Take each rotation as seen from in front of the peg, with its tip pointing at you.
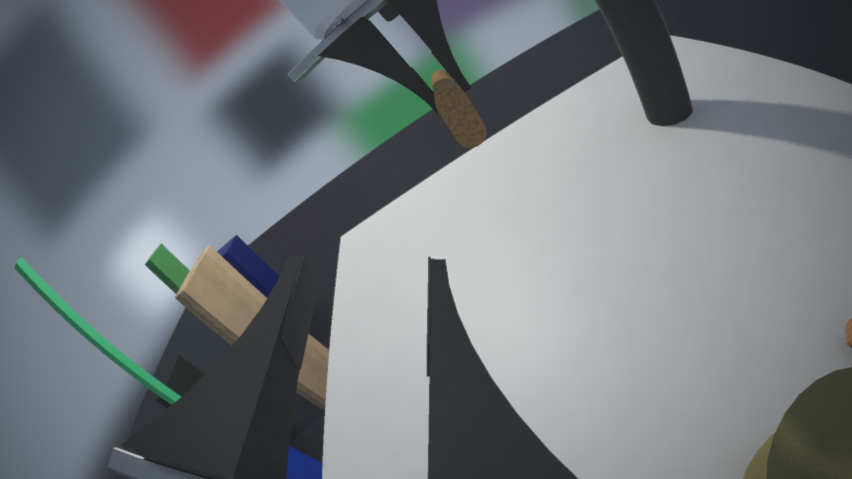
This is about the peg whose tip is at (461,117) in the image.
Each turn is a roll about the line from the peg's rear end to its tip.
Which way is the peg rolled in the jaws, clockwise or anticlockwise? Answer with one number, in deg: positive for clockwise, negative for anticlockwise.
6
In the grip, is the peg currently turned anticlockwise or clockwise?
clockwise
